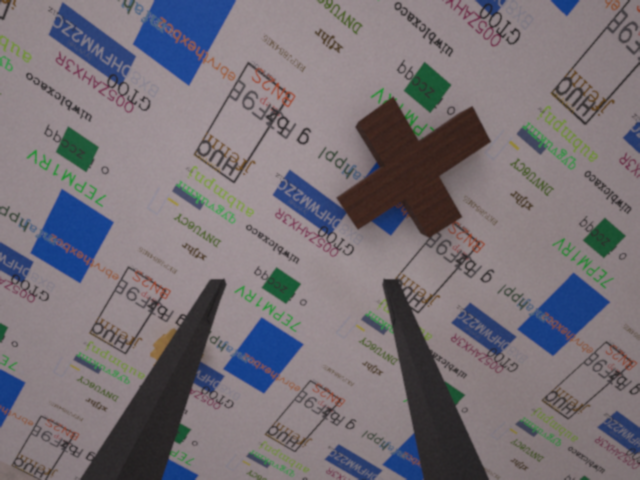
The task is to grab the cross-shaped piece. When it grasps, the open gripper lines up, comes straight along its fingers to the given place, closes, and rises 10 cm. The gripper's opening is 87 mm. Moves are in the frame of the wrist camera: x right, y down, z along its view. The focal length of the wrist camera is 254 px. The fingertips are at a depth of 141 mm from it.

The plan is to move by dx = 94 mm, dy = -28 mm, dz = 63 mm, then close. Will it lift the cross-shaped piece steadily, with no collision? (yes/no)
no

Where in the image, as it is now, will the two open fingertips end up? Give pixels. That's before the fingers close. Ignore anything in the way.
(372, 233) and (481, 233)

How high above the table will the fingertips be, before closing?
9 mm
